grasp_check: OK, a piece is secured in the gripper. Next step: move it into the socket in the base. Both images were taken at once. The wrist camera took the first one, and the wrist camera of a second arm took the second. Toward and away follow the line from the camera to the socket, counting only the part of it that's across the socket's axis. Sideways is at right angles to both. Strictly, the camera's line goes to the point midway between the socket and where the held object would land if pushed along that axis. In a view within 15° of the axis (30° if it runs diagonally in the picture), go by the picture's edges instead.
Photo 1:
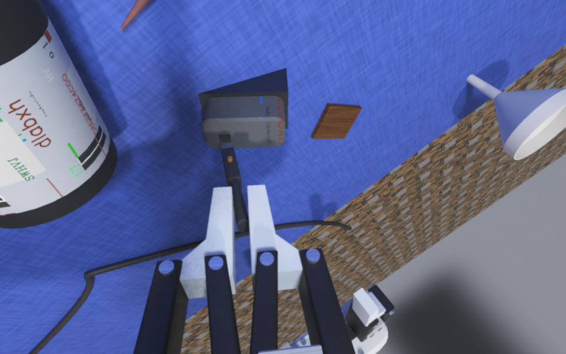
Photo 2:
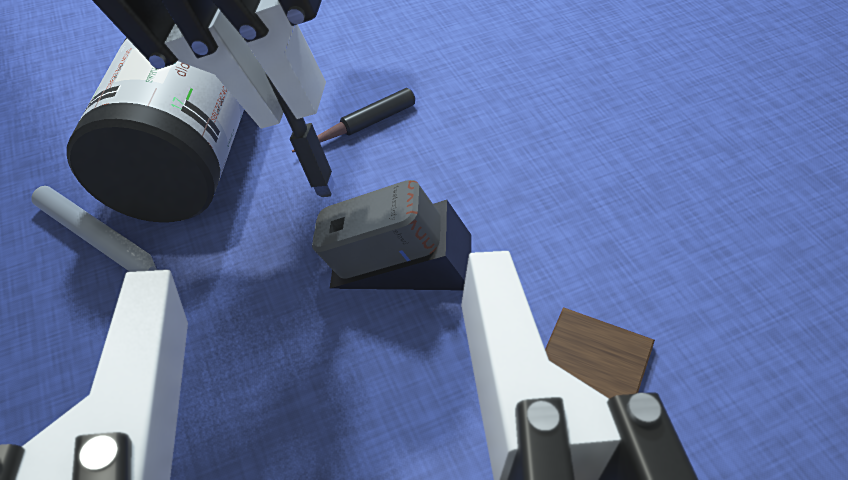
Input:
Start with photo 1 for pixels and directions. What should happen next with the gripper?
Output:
Swing the piece's tail end 11° left and 9° away from the camera, pivoting on its tip. Roll it 3° counterclockwise, as seen from its tail end. Shift the piece 1.1 mm left and 5.6 mm away from the camera. Then push it straight in.
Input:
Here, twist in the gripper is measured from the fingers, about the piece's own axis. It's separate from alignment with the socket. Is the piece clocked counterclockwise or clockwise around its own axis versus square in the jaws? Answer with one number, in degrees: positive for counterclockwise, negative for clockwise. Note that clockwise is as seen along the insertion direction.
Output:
0
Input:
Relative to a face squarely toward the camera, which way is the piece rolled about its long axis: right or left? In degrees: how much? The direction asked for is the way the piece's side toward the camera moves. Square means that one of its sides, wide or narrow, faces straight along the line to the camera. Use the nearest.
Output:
Hard to tell from this view: probably between 6° left and 26° right. I'd look again from closer, or from another side.
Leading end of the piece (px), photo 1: [226, 145]
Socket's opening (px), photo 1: [224, 138]
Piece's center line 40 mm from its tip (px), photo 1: [239, 206]
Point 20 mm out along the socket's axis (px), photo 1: [221, 167]
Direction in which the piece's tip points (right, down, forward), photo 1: [-0.25, -0.68, 0.69]
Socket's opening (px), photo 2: [336, 225]
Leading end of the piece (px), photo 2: [327, 193]
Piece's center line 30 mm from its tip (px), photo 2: [297, 123]
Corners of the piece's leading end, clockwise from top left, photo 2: [324, 191], [333, 190], [331, 196], [322, 197]
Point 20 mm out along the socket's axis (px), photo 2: [305, 189]
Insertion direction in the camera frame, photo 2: [0.45, 0.58, 0.67]
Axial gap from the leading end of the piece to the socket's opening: 10.6 mm
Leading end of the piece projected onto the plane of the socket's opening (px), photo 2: [343, 212]
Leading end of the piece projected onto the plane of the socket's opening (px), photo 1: [227, 130]
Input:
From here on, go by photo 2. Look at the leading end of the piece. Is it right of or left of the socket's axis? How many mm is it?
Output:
Right, 4.8 mm
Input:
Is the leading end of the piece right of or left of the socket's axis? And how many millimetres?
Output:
Right, 4.8 mm
